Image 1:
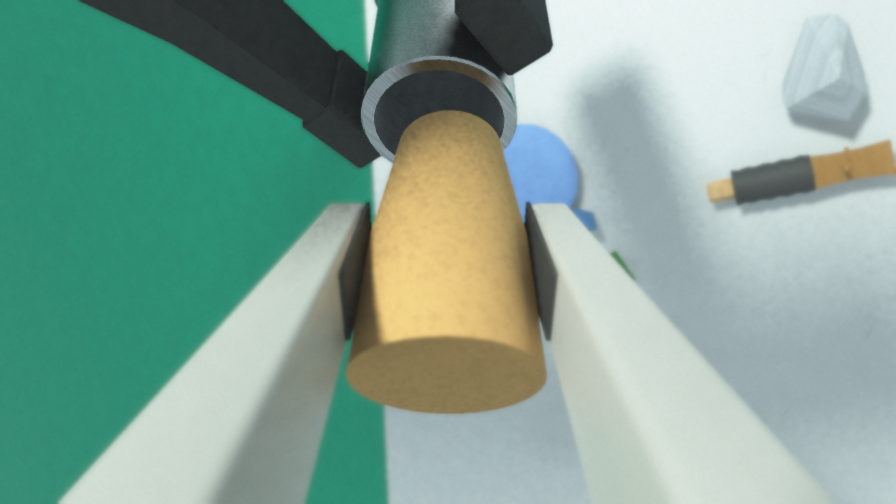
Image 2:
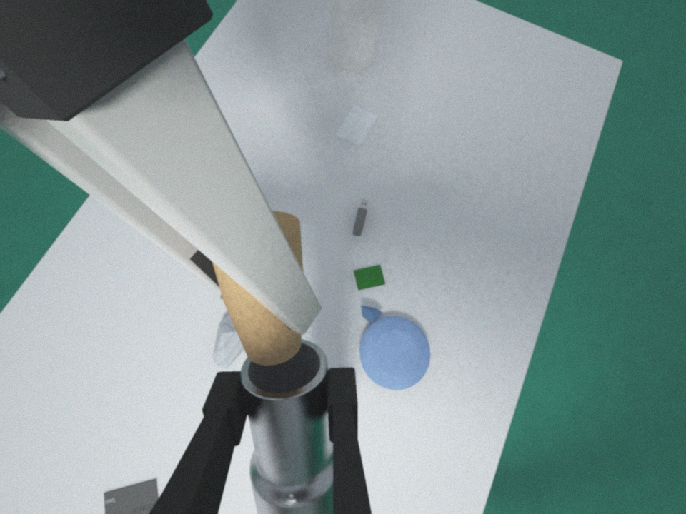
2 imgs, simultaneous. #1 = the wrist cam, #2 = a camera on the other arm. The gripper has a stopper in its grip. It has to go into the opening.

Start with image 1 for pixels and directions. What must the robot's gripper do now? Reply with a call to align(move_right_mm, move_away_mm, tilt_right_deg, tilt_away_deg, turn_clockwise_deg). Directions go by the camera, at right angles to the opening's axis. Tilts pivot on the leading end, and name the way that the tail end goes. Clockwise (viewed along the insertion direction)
align(-2.2, 2.0, 0, 2, 0)
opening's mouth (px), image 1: (439, 125)
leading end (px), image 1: (449, 151)
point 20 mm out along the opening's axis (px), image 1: (436, 201)
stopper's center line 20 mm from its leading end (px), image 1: (448, 234)
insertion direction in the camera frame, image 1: [0.01, -0.83, 0.56]
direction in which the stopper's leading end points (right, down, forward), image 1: [0.01, -0.81, 0.59]
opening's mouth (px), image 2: (284, 364)
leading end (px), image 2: (273, 345)
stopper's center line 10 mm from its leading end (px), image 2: (269, 322)
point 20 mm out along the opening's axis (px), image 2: (279, 320)
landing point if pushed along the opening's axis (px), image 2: (276, 365)
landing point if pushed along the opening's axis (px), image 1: (450, 117)
